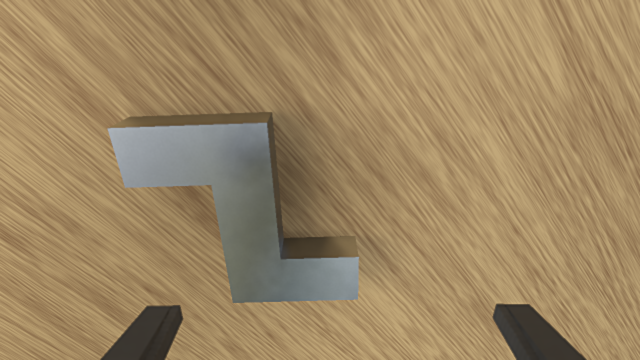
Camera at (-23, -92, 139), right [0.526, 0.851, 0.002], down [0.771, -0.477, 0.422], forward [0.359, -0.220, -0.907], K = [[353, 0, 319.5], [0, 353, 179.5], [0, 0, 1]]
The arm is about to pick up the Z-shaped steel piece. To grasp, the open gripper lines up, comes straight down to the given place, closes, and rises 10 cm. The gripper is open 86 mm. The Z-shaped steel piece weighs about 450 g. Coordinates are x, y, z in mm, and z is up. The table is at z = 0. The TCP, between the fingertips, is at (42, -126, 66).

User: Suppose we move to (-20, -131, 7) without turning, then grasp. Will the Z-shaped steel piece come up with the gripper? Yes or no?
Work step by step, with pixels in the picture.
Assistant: Open fingertips: (116, 88) and (349, 87)
Their height above the table: 7 mm
Way in: clear.
Between the pads: nothing. They close 8 mm to the side of it.
Answer: No

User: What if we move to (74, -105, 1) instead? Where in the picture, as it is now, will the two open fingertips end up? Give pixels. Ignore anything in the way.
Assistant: (312, 230) and (498, 229)

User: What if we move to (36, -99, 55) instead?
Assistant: (254, 231) and (561, 230)
